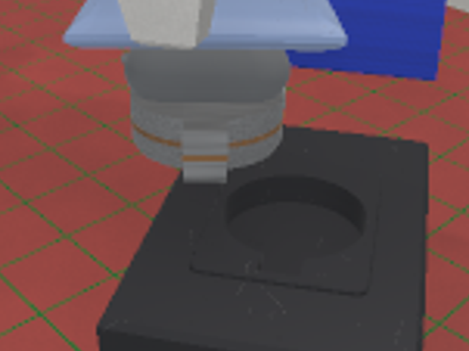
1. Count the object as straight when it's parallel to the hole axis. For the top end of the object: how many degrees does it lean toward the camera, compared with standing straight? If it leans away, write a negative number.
-4°
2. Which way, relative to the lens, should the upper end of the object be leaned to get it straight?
Toward the lens
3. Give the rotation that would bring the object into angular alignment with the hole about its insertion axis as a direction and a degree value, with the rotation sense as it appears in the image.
clockwise 13 deg
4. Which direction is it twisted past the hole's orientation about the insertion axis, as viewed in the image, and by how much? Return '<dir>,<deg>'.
counterclockwise,13
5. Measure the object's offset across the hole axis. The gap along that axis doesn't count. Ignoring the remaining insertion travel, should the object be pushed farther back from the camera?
No.
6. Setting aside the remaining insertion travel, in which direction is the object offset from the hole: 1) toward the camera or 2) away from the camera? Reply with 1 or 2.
2
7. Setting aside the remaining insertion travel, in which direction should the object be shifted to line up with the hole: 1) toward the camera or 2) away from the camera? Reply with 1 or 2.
1
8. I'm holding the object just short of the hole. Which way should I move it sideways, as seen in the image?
Right.
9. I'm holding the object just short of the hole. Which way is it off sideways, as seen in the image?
Left.
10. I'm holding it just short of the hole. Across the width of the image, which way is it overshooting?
To the left.
